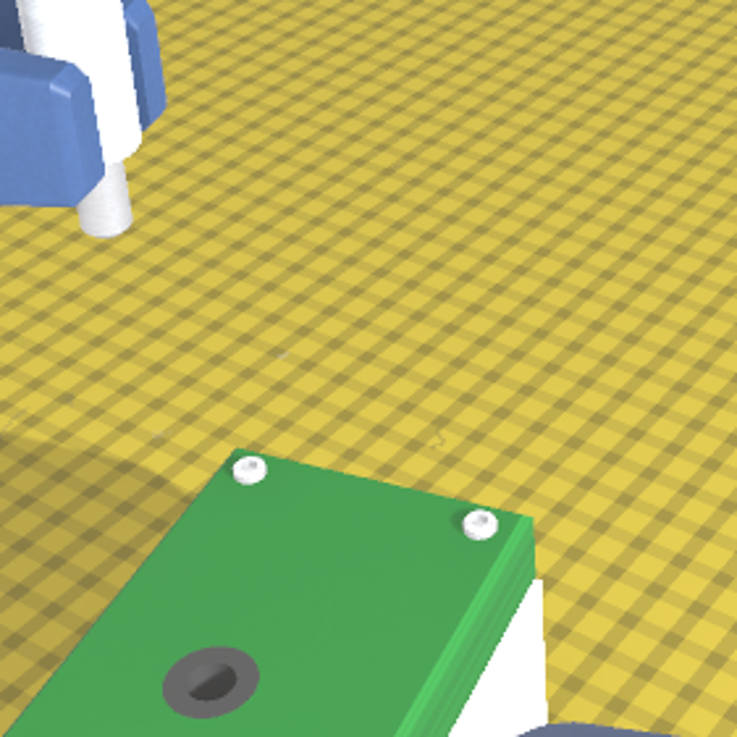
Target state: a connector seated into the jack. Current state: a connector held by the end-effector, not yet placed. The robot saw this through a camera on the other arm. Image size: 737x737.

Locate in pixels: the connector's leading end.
[107, 228]
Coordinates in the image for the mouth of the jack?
[211, 681]
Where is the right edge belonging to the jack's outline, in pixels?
[236, 675]
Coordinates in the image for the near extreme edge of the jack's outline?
[214, 700]
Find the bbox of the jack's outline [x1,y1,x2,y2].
[185, 662, 236, 701]
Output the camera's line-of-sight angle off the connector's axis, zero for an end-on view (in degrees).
57
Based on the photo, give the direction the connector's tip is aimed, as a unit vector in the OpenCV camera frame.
[-0.01, 0.83, 0.56]
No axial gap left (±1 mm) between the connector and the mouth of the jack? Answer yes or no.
no
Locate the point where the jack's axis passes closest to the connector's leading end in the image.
[136, 272]
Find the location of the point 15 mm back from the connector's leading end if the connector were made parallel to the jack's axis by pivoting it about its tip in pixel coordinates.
[84, 107]
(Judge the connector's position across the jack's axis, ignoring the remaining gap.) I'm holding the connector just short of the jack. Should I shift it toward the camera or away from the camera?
I should shift it toward the camera.
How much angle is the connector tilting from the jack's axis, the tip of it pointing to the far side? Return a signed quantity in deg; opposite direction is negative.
2
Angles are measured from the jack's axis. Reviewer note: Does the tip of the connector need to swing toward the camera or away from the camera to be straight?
The tip needs to swing 2° toward the camera.
